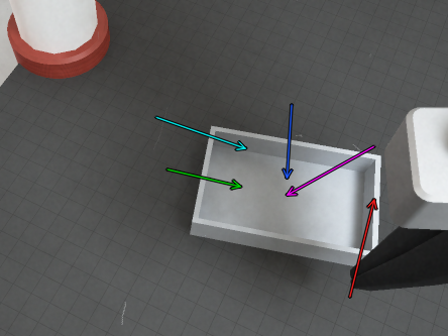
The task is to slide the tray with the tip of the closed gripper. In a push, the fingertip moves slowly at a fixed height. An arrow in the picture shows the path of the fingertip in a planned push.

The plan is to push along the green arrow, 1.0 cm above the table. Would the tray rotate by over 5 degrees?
No.
